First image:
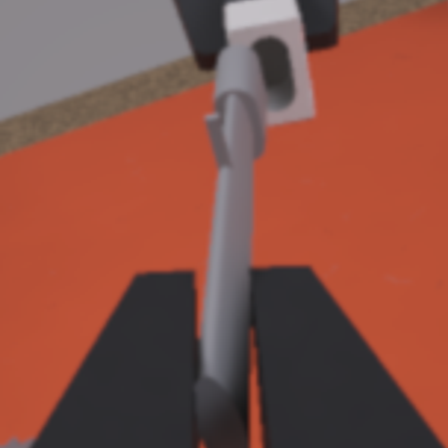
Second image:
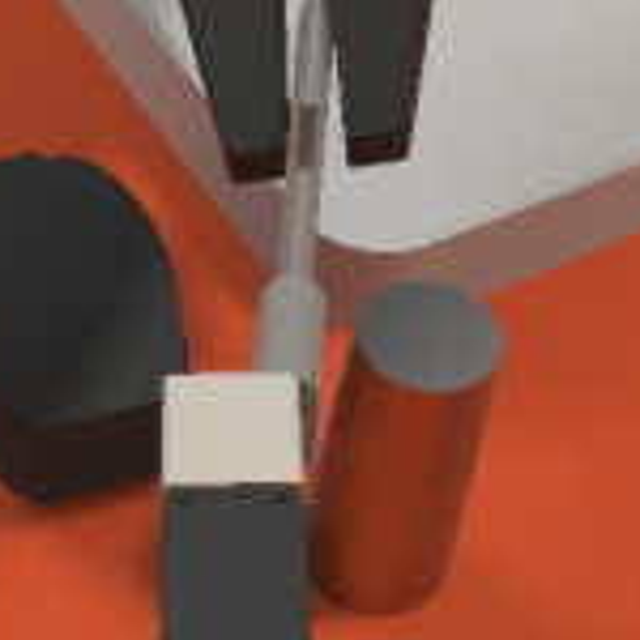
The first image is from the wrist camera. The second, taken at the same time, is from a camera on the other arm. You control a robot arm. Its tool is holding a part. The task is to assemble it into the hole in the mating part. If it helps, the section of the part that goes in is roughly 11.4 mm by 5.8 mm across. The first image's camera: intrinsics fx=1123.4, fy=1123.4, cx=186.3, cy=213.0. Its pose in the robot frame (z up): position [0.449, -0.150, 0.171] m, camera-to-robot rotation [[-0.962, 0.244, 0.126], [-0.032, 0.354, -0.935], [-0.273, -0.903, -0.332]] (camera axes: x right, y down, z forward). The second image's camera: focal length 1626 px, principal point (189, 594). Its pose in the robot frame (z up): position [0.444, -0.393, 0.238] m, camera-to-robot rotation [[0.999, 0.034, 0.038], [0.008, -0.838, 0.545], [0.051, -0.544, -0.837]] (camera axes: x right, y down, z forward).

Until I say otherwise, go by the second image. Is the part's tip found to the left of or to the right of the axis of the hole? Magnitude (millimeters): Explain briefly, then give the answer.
Leading end at (282, 428), hole at (231, 441)
Gap along the axis ≈ 0.9 mm
Pushed straight in, it lands at (283, 436)
Its miss has a component of 51.5 px to the right
Scale that way ≈ 12.1 px/mm
Offset = 51.5 / 12.1 = 4.3 mm
So: Right, 4.3 mm
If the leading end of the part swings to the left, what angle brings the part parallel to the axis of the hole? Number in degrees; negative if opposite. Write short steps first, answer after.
Leading end at (282, 428)
50 mm back along its center line: (307, 129)
If it were straight, that would be at (266, 76)
The difference has a component of 40.6 px to the right
At about 9.69 px/mm, that's 40.6 / 9.69 = 4.2 mm
Its tail end leans asin(4.2 / 50) = 5° that way, so its leading end points to the left
So: -5
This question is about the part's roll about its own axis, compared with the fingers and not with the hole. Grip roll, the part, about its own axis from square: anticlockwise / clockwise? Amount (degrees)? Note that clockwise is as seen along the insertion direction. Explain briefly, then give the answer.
Across its leading end, its midline runs from (249, 426) to (316, 430)
Square in the fingers, that would run from (249, 431) to (315, 426)
So it's rolled about 11° anticlockwise
So: Anticlockwise, 11°
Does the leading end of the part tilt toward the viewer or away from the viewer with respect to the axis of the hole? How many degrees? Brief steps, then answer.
Leading end at (282, 428)
50 mm back along its center line: (307, 129)
If it were straight, that would be at (266, 76)
The difference has a component of 51.6 px away from the viewer
At about 8.3 px/mm, that's 51.6 / 8.3 = 6.2 mm
Its tail end leans asin(6.2 / 50) = 7° that way, so its leading end points toward the viewer
So: Toward, 7°
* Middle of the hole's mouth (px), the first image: (271, 74)
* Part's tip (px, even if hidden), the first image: (242, 78)
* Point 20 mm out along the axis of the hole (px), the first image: (281, 125)
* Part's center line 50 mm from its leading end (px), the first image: (230, 293)
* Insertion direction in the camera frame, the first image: [0.01, -0.44, 0.90]
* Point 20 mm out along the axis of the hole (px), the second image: (228, 281)
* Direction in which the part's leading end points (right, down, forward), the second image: [-0.09, 0.70, -0.71]
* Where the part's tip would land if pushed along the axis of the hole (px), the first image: (242, 76)
